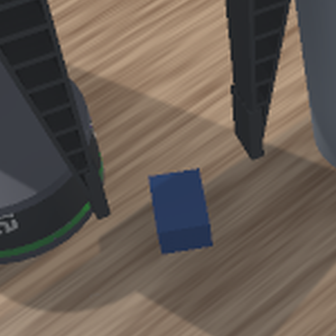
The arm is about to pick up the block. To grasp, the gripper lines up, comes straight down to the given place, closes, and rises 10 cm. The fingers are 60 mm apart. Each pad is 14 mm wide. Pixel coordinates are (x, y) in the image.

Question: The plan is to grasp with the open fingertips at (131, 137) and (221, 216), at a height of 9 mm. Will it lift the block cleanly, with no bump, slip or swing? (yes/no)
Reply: no
